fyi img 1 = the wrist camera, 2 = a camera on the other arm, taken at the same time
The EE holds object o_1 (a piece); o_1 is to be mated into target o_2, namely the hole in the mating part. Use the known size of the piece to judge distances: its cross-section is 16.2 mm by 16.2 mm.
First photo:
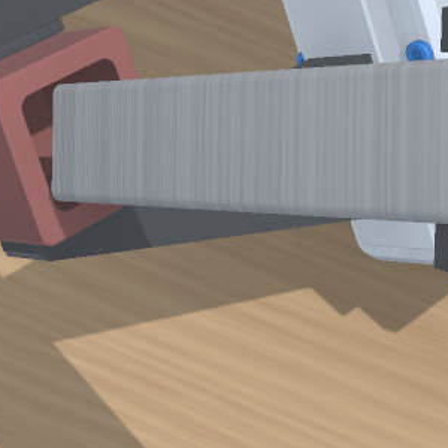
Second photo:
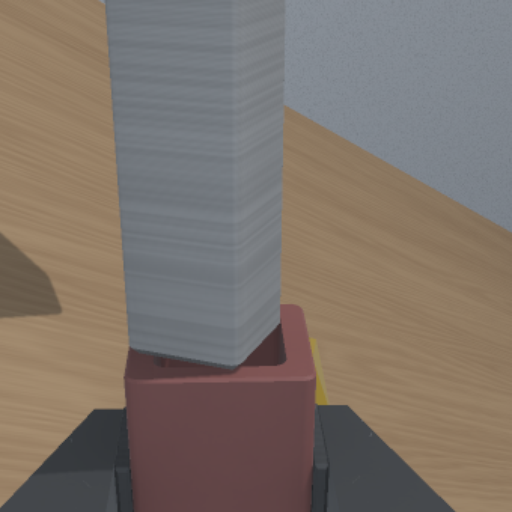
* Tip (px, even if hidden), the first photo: (94, 143)
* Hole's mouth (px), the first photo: (85, 134)
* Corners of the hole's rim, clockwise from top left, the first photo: (17, 99), (111, 54), (149, 166), (58, 216)
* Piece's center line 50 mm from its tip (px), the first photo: (369, 143)
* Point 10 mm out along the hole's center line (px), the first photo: (129, 133)
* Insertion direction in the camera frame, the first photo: [-0.52, 0.03, 0.85]
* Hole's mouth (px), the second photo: (219, 338)
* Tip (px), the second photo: (206, 340)
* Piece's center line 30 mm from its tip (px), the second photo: (200, 112)
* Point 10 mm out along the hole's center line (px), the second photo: (218, 269)
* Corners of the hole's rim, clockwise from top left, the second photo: (158, 314), (279, 312), (287, 365), (152, 368)
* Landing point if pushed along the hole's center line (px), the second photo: (206, 341)
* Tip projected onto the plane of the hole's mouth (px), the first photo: (93, 143)
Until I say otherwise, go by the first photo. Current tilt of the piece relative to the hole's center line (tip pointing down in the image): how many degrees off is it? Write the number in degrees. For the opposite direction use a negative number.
0.0
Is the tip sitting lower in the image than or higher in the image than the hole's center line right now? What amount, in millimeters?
Lower, 1 mm
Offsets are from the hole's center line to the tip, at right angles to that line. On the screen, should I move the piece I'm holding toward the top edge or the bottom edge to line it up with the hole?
top
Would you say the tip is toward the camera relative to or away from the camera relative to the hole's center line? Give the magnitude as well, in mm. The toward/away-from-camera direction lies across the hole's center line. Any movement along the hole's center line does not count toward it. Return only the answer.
Away, 1 mm
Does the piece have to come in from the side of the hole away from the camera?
Yes
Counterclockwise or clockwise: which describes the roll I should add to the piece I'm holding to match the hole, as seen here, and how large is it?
Counterclockwise, 24.2°.
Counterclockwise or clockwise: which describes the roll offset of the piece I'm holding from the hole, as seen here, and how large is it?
Clockwise, 24.2°.
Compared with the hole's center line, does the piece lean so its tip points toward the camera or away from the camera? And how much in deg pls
0.0 degrees
